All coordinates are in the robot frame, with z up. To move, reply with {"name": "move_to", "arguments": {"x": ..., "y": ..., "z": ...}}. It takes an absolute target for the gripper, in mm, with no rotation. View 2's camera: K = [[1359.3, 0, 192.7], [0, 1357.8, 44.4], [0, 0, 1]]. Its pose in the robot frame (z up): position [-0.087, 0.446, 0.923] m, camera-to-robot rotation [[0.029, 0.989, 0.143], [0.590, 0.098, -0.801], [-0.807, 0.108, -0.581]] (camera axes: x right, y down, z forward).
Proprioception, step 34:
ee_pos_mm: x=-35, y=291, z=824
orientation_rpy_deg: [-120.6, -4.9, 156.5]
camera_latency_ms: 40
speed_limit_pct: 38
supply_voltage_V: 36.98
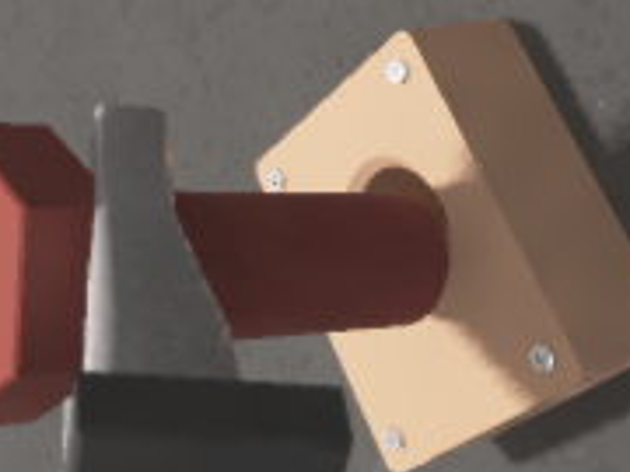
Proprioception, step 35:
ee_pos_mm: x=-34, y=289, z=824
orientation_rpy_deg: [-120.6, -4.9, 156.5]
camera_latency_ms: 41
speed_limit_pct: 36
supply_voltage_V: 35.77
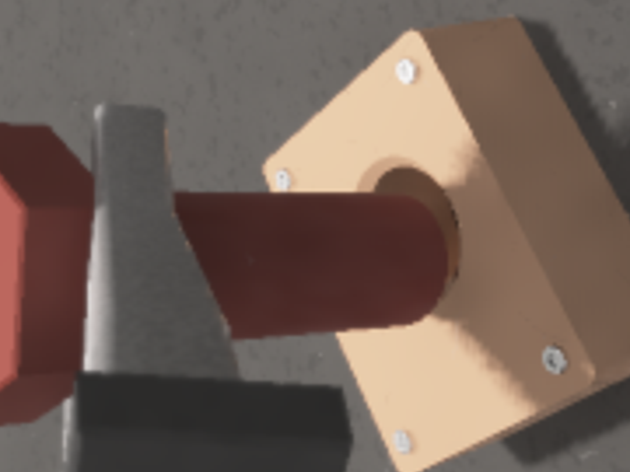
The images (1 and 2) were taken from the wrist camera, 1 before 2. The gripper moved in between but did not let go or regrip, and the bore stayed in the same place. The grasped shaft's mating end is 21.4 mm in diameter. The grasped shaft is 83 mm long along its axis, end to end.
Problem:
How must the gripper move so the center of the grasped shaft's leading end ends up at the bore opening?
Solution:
{"name": "move_to", "arguments": {"x": -36, "y": 284, "z": 817}}

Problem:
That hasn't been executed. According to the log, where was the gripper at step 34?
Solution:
x=-35, y=291, z=824
